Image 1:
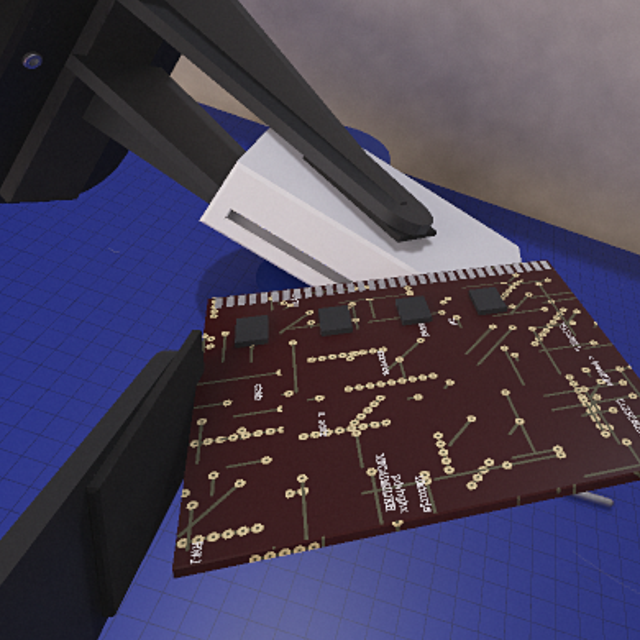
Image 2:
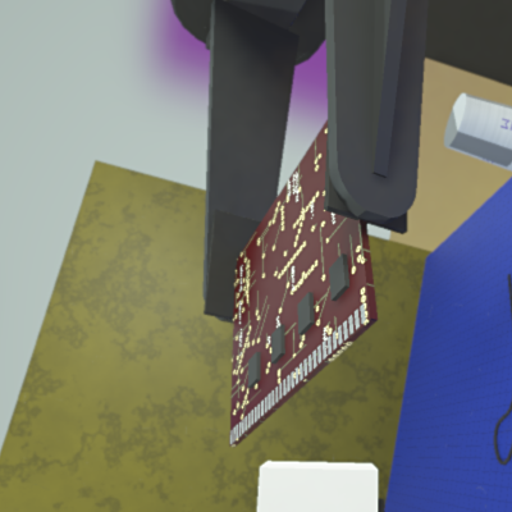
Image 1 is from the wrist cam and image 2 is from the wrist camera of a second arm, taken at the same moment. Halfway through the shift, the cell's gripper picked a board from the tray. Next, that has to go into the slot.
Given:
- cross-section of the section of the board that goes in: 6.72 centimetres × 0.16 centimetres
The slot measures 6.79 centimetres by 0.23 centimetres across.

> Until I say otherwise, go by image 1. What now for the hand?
Tilt the board's tail end 14.8 degrees left, pivoting on its leading end. Twist it 33.2 degrees clockwise, as seen from its tail end. Shift the board 4.6 mm left and 12.8 mm away from the camera. Then push it straight in.

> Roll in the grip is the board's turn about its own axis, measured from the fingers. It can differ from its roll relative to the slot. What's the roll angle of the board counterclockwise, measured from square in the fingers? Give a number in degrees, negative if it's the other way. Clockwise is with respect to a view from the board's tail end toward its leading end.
-0.3

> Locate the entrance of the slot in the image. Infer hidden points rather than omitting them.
[362, 293]

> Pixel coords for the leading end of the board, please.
[388, 281]

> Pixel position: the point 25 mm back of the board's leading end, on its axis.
[412, 354]

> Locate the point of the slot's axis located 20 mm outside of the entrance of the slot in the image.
[348, 343]

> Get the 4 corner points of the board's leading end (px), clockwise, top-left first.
[215, 297], [541, 259], [540, 266], [215, 304]

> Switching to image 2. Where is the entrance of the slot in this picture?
[351, 475]

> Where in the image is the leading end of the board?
[289, 396]

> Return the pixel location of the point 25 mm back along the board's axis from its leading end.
[286, 298]

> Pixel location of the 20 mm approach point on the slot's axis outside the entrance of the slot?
[353, 378]

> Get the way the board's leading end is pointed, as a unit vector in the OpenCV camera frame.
[0.07, 0.87, -0.49]

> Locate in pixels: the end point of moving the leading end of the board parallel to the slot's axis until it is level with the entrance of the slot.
[284, 473]

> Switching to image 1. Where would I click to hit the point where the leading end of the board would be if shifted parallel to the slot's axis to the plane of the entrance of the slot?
[395, 247]
